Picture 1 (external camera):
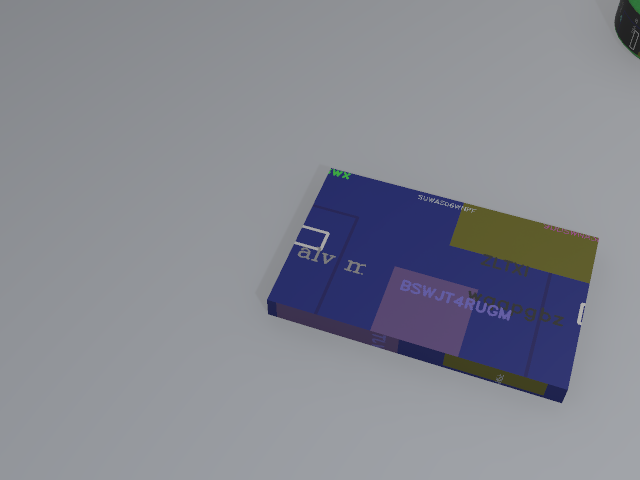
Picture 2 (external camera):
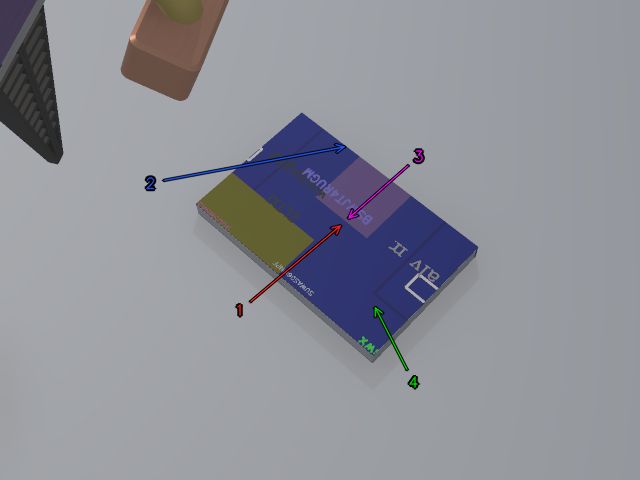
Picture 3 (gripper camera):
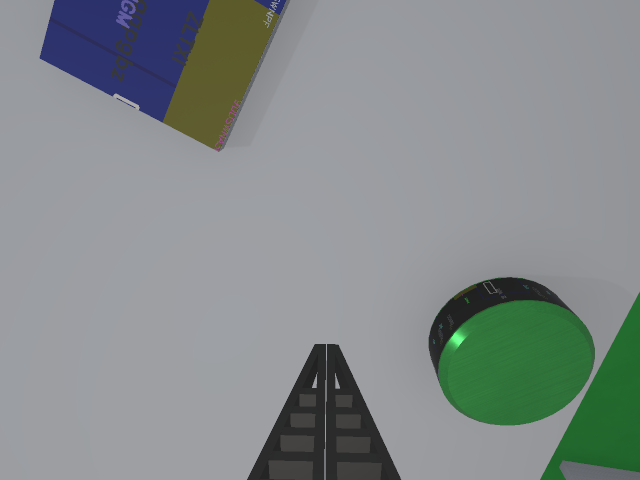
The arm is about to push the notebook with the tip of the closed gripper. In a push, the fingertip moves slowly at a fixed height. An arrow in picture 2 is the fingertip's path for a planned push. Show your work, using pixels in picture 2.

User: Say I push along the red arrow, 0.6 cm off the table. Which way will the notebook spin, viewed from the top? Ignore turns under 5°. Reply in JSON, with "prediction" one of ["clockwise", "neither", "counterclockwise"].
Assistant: Center of mass: [334, 229]
Path: [250, 301] to [340, 225]
The line of the push goes through the center of mass.
That leaves almost no lever to turn it.
Answer: {"prediction": "neither"}
